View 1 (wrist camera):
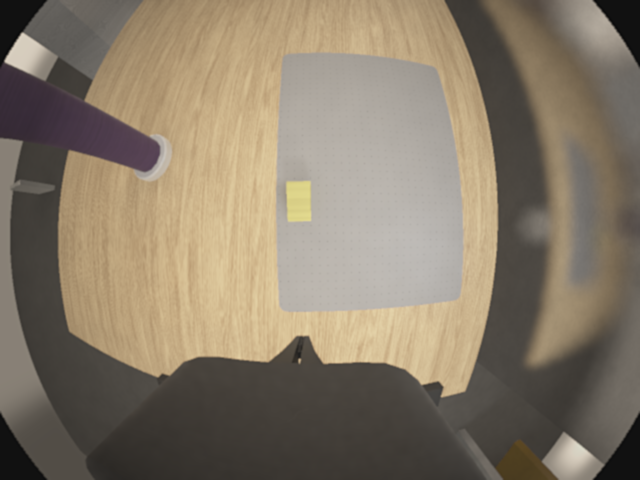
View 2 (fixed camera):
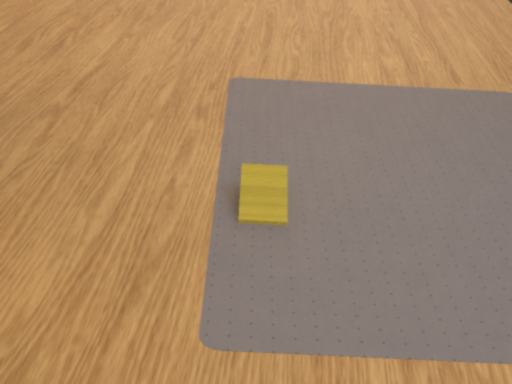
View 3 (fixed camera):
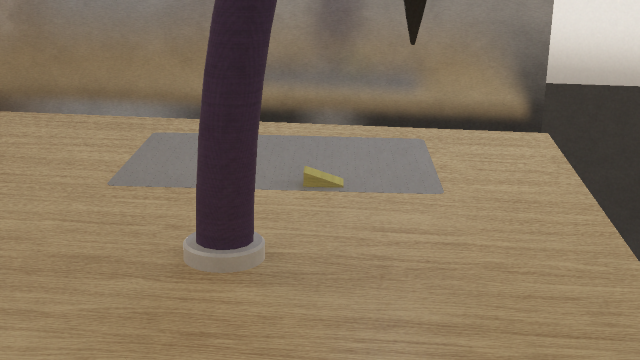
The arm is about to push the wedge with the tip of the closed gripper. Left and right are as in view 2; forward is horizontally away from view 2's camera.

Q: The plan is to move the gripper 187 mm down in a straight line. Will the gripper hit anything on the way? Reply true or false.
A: false
